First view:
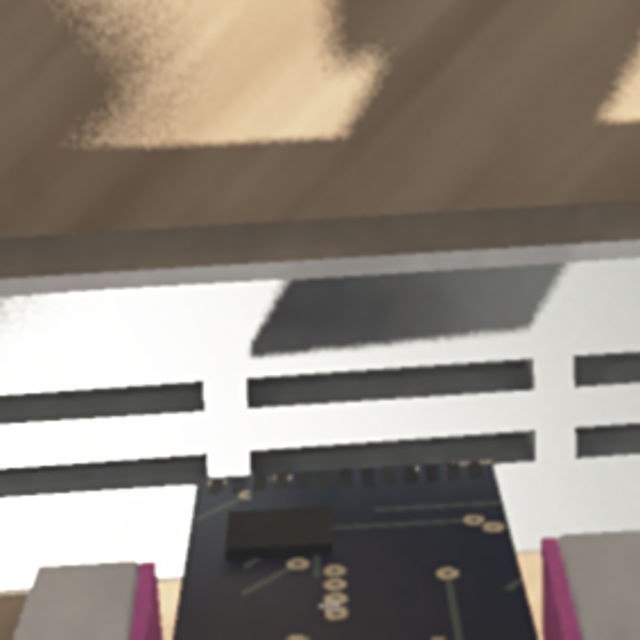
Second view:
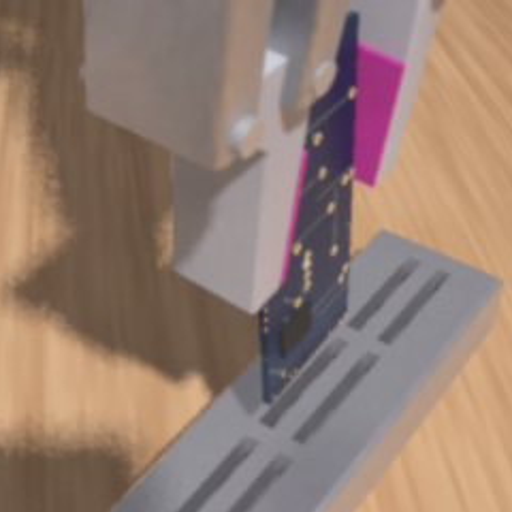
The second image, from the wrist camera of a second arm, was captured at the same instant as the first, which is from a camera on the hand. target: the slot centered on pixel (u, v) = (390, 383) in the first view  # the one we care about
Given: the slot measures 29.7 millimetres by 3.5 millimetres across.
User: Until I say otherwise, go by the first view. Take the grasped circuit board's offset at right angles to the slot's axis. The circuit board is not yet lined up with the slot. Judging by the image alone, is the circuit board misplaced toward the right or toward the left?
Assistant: Toward the left
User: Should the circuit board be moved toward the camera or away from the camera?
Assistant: toward the camera
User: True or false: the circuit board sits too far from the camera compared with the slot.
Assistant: True
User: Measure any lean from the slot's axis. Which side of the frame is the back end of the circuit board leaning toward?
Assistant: Left
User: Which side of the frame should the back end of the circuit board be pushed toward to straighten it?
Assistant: Right
